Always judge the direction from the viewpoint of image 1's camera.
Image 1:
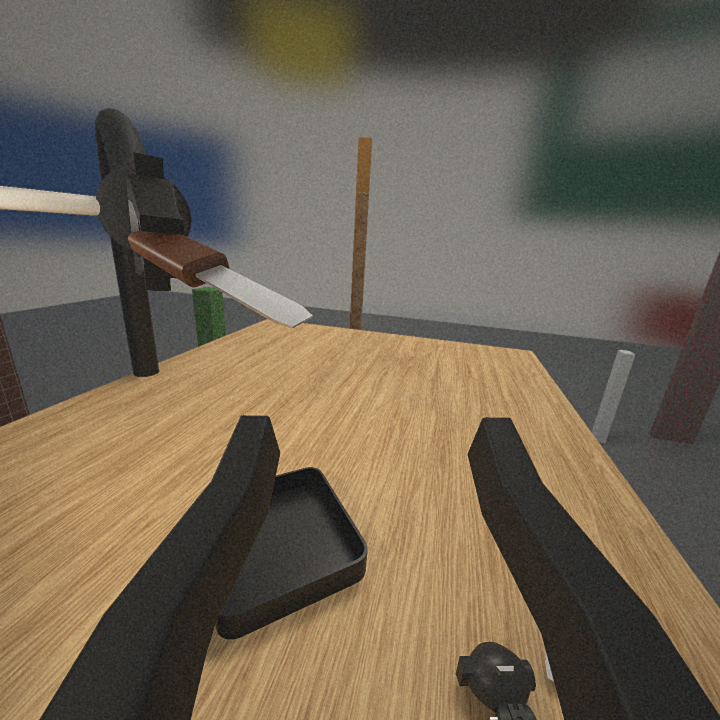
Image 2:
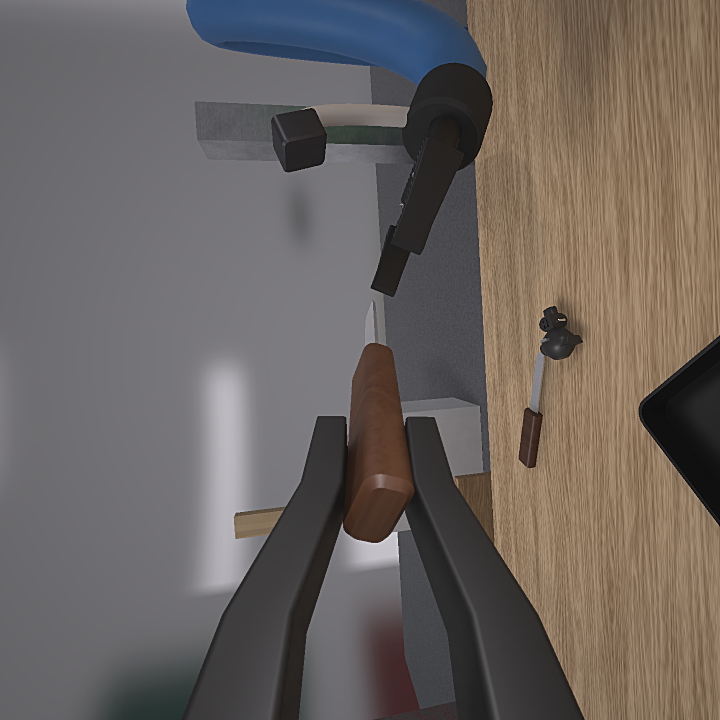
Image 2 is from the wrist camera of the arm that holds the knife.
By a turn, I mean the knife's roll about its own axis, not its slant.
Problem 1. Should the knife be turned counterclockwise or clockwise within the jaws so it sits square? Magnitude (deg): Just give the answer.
18° clockwise

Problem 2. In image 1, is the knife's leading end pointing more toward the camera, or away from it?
toward

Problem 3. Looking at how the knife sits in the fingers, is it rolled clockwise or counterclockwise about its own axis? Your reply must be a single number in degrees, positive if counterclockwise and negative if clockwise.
18
